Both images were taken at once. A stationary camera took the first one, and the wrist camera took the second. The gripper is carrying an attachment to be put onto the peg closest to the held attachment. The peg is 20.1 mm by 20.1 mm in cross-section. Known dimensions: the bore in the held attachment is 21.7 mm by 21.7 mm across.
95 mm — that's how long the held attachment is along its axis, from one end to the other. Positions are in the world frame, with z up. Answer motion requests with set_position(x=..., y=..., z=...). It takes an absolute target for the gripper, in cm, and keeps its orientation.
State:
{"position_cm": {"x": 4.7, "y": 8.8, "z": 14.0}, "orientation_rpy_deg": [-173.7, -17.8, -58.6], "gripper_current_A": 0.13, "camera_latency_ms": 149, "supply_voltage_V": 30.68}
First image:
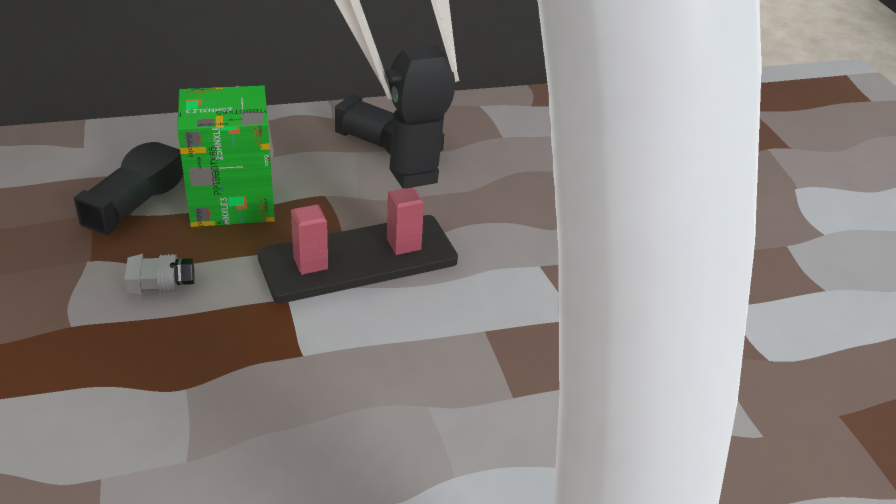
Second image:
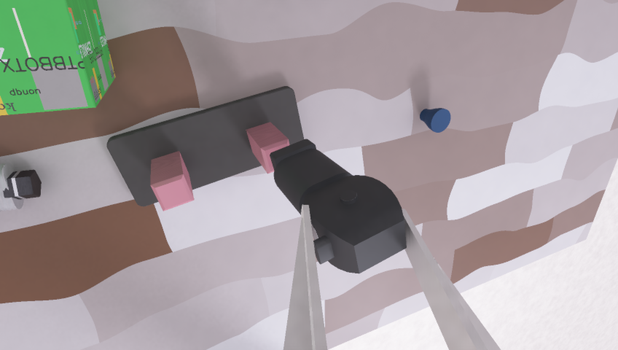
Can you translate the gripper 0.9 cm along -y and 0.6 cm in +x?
set_position(x=5.3, y=7.9, z=14.0)

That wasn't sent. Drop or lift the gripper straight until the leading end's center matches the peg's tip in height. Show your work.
Now at {"x": 4.7, "y": 8.8, "z": 14.0}
Move by {"x": 0.0, "y": 0.0, "z": -1.6}
x: 4.7 + 0.0 = 4.7
y: 8.8 + 0.0 = 8.8
z: 14.0 - 1.6 = 12.4
Answer: set_position(x=4.7, y=8.8, z=12.4)
